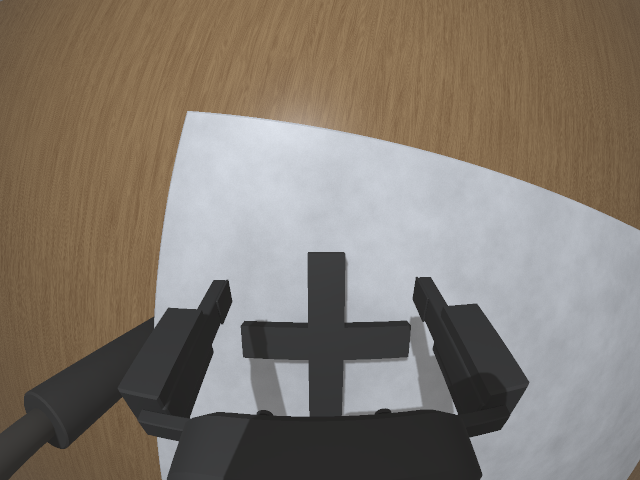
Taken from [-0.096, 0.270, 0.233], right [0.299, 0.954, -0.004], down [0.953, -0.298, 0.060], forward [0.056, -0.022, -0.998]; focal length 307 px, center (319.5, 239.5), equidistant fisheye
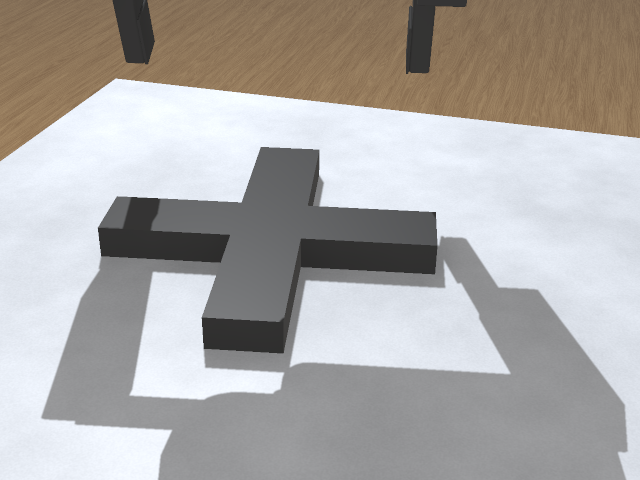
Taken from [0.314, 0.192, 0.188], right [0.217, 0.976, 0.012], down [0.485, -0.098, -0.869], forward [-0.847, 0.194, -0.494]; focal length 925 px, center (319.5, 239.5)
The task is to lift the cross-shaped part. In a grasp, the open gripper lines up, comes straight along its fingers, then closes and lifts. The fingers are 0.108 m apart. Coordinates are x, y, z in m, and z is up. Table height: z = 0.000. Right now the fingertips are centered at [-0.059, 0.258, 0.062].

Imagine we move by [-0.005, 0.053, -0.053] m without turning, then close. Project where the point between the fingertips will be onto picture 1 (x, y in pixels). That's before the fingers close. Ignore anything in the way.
[387, 247]

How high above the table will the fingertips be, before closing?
0.008 m

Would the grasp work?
No

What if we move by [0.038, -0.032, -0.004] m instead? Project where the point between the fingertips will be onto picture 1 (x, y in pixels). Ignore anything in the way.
[291, 359]

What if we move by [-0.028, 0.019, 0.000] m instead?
[340, 234]

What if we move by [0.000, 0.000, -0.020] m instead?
[322, 283]

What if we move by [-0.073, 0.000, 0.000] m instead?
[283, 167]
